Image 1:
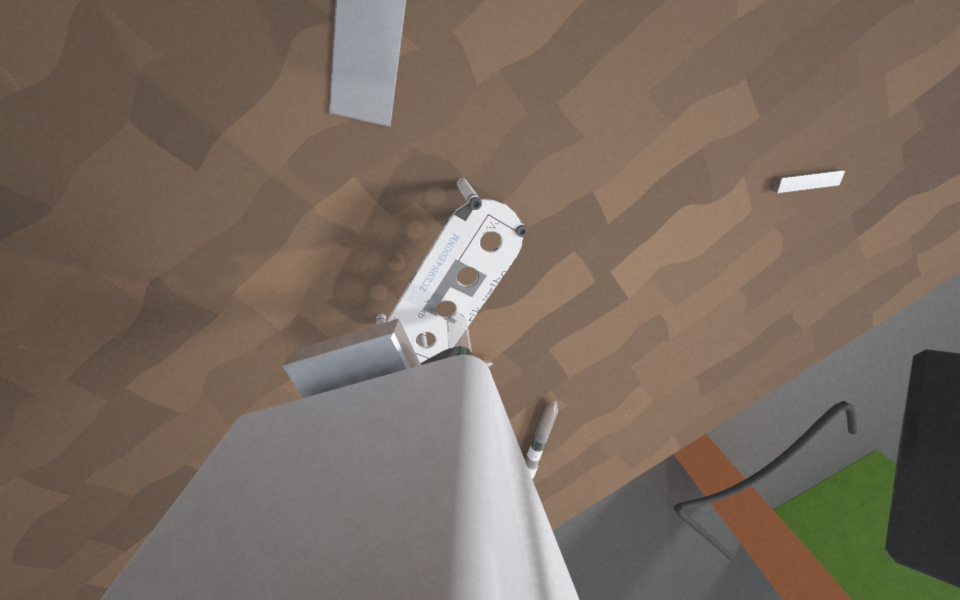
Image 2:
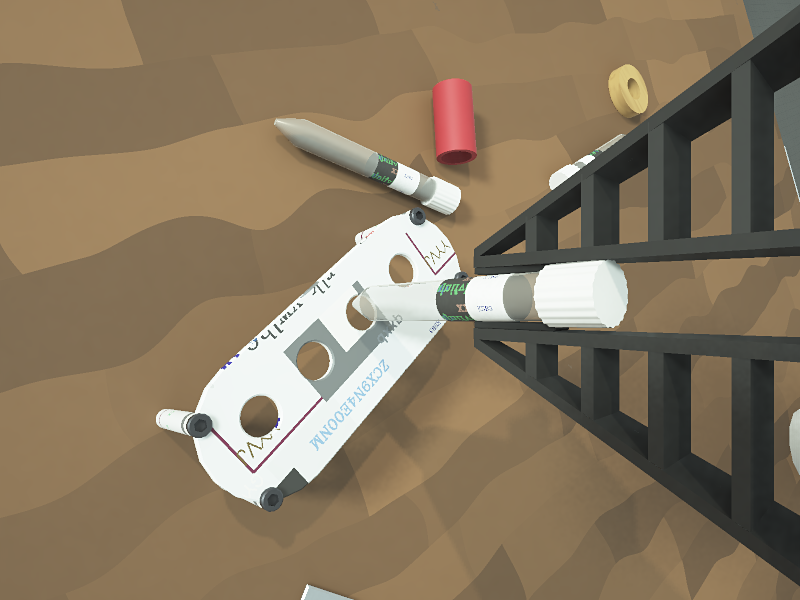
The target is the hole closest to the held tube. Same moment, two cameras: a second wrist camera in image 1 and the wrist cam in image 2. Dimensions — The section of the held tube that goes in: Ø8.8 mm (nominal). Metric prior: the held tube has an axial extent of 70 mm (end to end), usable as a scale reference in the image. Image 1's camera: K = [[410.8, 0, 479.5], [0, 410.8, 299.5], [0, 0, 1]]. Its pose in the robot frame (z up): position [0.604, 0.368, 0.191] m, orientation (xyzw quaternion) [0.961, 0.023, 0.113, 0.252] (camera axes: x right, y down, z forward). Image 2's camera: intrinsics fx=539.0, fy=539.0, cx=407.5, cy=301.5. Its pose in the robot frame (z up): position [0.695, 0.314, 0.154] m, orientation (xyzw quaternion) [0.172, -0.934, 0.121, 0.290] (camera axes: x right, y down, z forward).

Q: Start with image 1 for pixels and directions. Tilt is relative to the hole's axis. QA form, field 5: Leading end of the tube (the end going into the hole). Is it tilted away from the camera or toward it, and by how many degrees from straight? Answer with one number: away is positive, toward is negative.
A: 5°
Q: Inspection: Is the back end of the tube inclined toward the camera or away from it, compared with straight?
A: The back end is inclined 5° toward the camera.
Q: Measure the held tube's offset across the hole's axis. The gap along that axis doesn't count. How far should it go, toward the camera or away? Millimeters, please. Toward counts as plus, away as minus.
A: +1.5 mm
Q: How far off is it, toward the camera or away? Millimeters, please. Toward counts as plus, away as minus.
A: -1.5 mm
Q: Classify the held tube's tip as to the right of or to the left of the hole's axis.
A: right
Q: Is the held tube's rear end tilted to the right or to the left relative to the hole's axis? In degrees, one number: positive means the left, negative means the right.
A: 5
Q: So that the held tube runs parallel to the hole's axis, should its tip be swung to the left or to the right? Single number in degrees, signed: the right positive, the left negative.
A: -5
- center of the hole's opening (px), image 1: x=446, y=310
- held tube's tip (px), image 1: x=455, y=313
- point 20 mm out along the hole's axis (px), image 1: x=452, y=334
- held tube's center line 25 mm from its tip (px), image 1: x=458, y=342
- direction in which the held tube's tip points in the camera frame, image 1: [-0.10, -0.43, 0.90]
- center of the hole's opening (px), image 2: x=362, y=312
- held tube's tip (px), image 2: x=355, y=304
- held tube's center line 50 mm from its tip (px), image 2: x=509, y=297
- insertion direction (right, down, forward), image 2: [-0.58, 0.13, 0.80]
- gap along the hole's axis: 2.8 mm
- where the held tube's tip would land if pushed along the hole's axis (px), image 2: x=350, y=305
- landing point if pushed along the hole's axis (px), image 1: x=454, y=310
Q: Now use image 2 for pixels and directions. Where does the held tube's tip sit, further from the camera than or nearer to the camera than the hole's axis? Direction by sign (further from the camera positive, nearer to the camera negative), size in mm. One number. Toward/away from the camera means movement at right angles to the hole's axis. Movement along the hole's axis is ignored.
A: -3.2
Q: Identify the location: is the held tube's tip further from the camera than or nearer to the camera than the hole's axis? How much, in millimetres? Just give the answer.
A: nearer, 3.2 mm
